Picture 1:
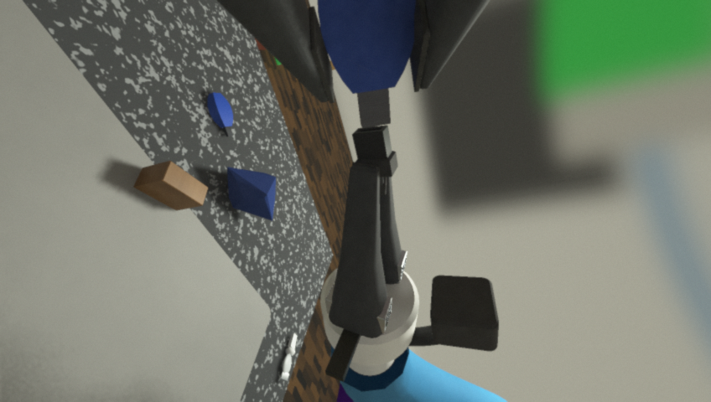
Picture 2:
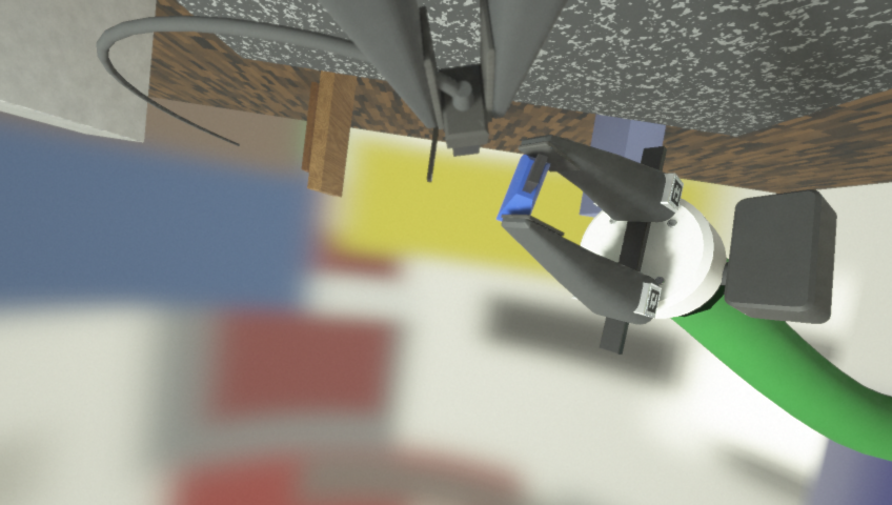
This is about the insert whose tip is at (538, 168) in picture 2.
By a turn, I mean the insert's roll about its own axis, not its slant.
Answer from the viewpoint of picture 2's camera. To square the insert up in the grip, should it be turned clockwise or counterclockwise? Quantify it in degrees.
counterclockwise, 7.5°

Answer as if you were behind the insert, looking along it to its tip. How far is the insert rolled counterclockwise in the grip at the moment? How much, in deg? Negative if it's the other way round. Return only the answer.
7.5
